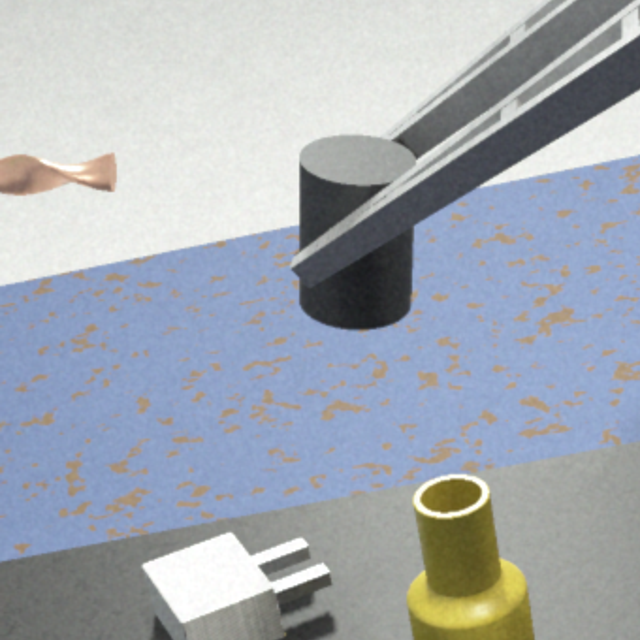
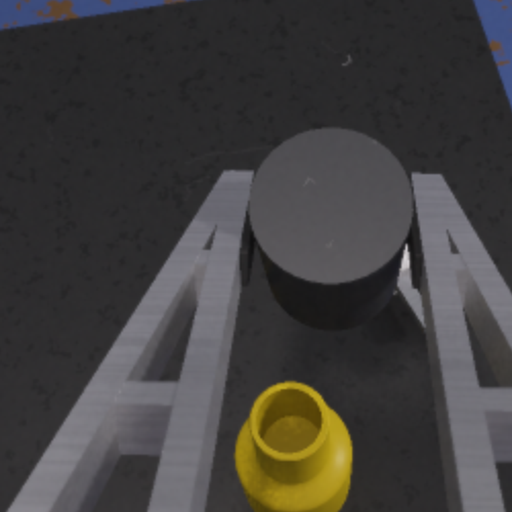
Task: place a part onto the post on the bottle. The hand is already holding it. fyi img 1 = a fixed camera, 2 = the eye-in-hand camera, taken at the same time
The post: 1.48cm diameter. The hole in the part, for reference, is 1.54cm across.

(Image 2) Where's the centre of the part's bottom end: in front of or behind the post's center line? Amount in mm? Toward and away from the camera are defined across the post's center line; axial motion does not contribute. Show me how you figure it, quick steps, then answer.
Image 2: bottom at (332, 265), post at (289, 420)
Image 1: bottom at (355, 303), post at (451, 495)
Let g be the gap along the axis, d the offset away from image 2's camera, and s the offset to the right in image 2
s ≈ 8.7 mm
In image 2 it looks 22.0 mm out along the axis: 0.28 g + 0.96 d - 0.09 s = 22.0
In image 1 it looks 37.8 mm out along the axis: 0.84 g + 0.04 d + 0.55 s = 37.8
Solving: g = 38.7 mm, d = 12.4 mm
Answer: Behind, 12.4 mm

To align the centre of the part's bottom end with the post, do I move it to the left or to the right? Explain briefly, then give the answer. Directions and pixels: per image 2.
Bottom at (332, 265), post at (289, 420)
Gap along the axis ≈ 38.9 mm
Pushed straight on, it lands at (332, 353)
Its miss has a component of 46.6 px to the right
Scale that way ≈ 5.36 px/mm
Offset = 46.6 / 5.36 = 8.7 mm
Answer: Left

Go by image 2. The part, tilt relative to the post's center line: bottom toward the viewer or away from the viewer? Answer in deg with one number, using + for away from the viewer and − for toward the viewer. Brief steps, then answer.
Bottom at (332, 265)
20 mm back along its center line: (331, 226)
If it were straight, that would be at (333, 201)
The difference has a component of 22.9 px toward the viewer
At about 6.59 px/mm, that's 22.9 / 6.59 = 3.5 mm
Its tail end leans asin(3.5 / 20) = 10° that way, so its bottom points away from the viewer
Answer: 10
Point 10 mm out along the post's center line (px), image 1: (444, 452)
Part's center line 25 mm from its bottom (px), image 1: (357, 180)
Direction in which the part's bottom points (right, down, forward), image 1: [-0.13, 0.82, 0.56]
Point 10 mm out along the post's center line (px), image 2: (286, 404)
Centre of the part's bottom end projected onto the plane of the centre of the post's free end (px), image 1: (387, 478)

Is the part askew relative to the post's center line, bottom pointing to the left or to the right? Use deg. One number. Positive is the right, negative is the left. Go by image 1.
-10

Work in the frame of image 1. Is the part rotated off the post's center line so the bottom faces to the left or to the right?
Left

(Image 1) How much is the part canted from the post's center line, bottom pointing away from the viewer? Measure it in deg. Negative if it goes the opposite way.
2
